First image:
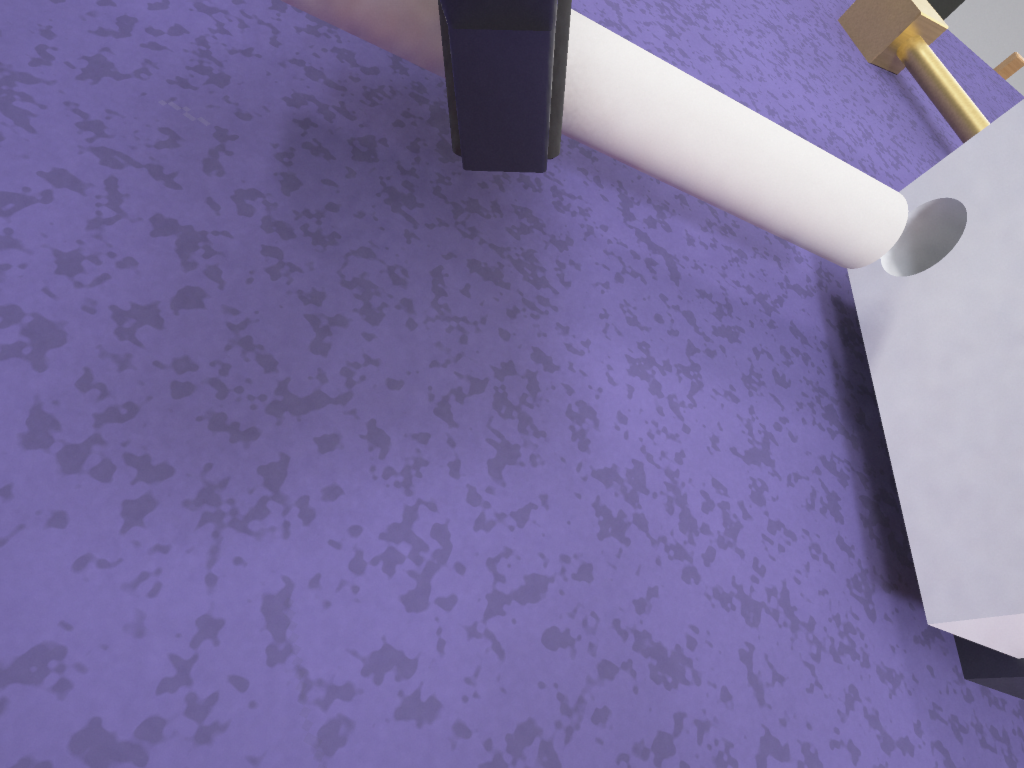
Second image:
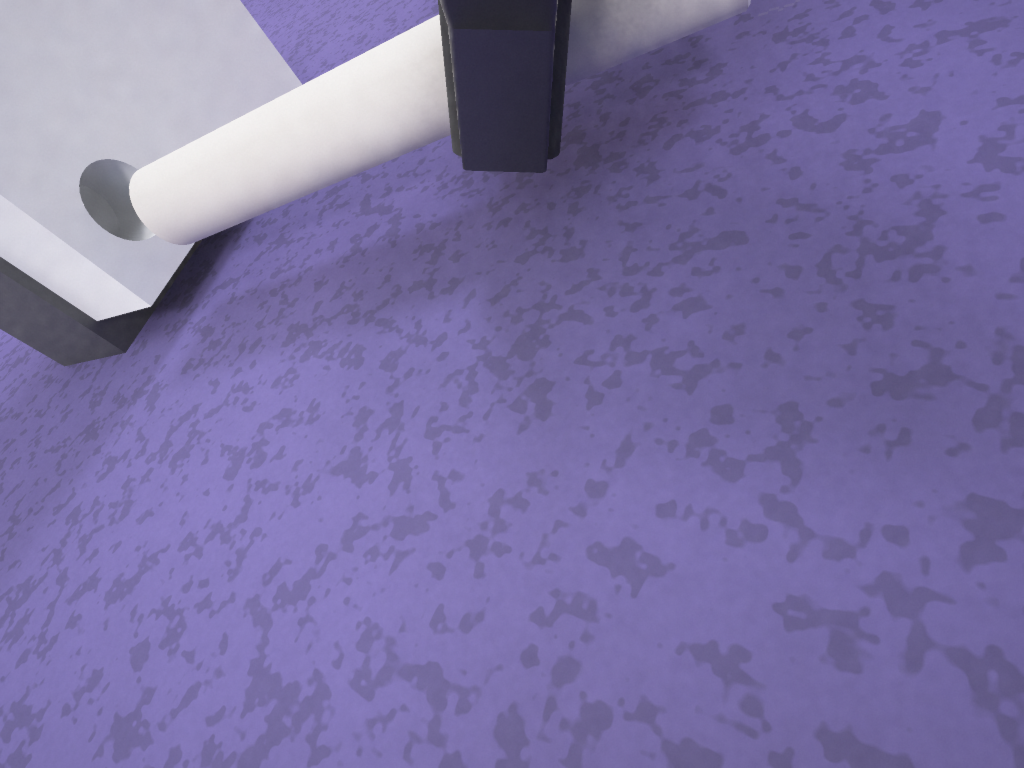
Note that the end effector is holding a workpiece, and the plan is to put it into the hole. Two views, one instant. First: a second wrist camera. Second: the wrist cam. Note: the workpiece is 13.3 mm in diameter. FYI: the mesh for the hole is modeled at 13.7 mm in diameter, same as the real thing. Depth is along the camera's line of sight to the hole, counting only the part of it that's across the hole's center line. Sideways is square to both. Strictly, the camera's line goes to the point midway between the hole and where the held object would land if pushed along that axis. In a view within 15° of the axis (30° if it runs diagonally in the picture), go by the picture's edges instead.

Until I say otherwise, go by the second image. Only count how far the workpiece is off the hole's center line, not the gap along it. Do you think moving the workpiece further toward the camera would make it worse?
No

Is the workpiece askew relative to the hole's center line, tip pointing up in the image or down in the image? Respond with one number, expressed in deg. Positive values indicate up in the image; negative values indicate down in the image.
-2

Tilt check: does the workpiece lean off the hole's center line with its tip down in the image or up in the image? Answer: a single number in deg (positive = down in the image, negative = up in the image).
2

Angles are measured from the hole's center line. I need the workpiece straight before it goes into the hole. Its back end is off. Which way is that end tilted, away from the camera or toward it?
Away from the camera.

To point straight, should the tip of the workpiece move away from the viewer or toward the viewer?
away

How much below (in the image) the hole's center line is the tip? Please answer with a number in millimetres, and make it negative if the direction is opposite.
3.3

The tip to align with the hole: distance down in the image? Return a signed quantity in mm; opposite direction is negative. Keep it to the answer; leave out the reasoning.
-3.3
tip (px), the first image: [866, 229]
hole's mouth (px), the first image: [921, 237]
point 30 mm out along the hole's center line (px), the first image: [779, 147]
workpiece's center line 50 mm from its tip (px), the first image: [605, 95]
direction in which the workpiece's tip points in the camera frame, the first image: [0.91, 0.27, 0.33]
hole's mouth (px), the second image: [124, 200]
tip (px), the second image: [169, 206]
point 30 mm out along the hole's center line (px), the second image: [243, 149]
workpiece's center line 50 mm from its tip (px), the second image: [418, 90]
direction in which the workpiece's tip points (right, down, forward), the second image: [-0.91, 0.20, 0.38]
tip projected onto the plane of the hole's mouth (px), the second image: [142, 217]
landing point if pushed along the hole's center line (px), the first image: [900, 250]
